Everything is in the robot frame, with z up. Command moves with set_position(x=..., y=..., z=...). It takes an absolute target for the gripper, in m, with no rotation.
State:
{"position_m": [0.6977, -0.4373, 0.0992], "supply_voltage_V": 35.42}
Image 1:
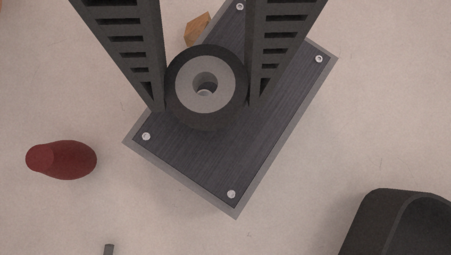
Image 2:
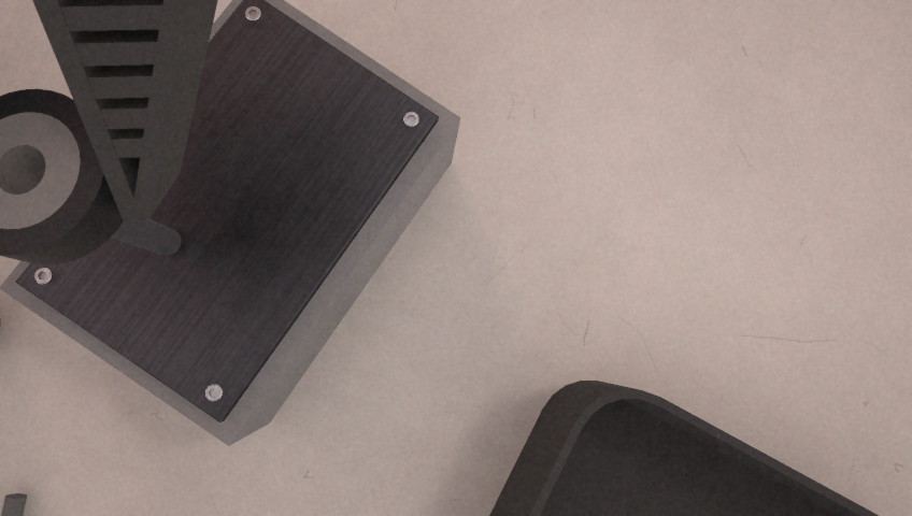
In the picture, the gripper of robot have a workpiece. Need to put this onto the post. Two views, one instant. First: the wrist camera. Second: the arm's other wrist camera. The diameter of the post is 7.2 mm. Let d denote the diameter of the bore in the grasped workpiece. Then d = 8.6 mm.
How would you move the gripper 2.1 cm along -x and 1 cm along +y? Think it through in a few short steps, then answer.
Now at [0.6977, -0.4373, 0.0992]
Move by [-0.0210, 0.0100, 0.0000]
x: 0.6977 - 0.0210 = 0.6767
y: -0.4373 + 0.0100 = -0.4273
z: 0.0992 + 0.0000 = 0.0992
Final answer: set_position(x=0.6767, y=-0.4273, z=0.0992)
